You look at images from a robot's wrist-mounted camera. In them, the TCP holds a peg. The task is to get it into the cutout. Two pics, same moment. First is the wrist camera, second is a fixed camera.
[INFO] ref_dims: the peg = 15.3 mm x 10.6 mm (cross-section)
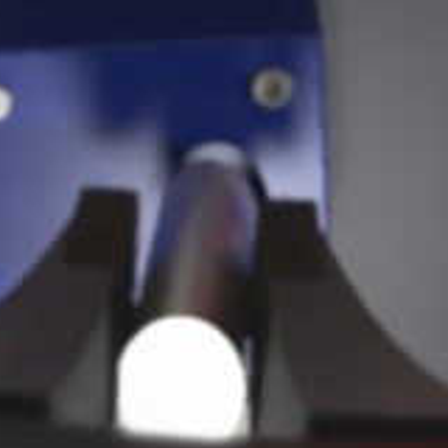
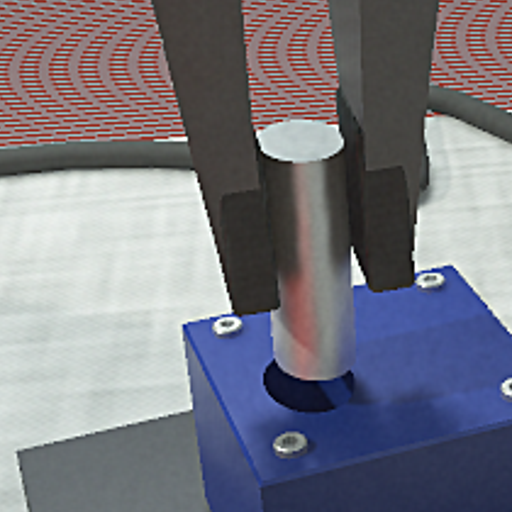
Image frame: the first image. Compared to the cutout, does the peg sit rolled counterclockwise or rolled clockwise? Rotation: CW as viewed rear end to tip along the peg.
clockwise
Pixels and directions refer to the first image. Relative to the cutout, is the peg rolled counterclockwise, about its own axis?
no
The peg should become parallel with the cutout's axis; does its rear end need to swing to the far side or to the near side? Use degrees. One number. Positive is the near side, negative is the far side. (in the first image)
2.9
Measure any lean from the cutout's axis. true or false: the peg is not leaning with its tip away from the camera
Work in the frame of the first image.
true
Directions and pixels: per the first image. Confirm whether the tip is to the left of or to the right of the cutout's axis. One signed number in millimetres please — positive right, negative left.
-1
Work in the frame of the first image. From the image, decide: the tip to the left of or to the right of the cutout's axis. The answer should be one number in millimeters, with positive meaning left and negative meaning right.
1
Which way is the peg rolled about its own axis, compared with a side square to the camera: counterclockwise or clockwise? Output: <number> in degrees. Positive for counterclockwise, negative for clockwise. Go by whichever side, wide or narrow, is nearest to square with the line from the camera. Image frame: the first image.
4.4
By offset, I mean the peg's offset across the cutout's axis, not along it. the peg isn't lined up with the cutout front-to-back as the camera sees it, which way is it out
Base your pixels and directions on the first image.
forward, toward the camera
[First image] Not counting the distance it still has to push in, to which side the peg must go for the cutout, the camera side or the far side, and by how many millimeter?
To the far side, 1 mm.
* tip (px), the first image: (207, 222)
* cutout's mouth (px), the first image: (218, 212)
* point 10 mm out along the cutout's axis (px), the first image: (214, 256)
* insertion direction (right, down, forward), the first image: [0.11, -0.25, 0.96]
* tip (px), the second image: (315, 352)
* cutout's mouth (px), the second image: (308, 380)
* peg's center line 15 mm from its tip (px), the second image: (307, 246)
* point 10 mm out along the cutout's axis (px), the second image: (302, 313)
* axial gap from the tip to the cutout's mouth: 5 mm
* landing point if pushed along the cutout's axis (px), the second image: (318, 382)
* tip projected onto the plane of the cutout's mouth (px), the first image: (209, 203)
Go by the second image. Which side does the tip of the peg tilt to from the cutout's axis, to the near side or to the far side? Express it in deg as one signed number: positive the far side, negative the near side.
-3.0
